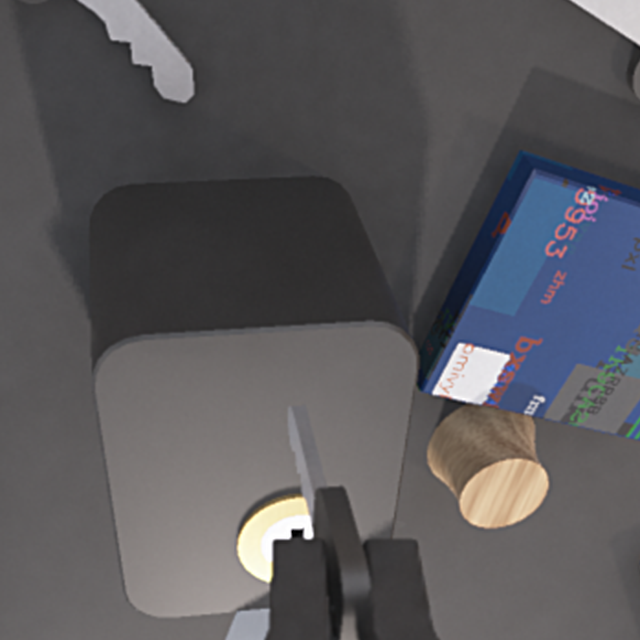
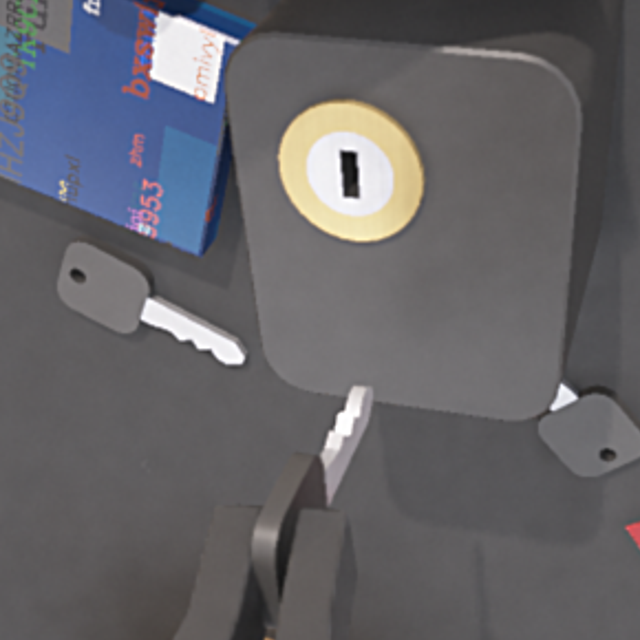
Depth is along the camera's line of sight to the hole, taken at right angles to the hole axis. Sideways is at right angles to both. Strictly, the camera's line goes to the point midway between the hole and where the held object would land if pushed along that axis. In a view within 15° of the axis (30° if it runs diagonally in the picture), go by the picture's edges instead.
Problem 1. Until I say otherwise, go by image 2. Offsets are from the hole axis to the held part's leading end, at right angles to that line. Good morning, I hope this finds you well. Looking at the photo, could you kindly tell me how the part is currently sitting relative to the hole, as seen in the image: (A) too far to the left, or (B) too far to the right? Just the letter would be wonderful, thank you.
B

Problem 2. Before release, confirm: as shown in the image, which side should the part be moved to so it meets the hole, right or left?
Left

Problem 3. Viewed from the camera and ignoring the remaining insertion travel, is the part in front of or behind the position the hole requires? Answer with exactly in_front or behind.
behind

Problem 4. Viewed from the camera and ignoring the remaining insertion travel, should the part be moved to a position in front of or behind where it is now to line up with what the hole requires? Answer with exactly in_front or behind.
in_front

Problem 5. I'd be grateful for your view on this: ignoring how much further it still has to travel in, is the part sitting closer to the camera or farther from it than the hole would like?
farther
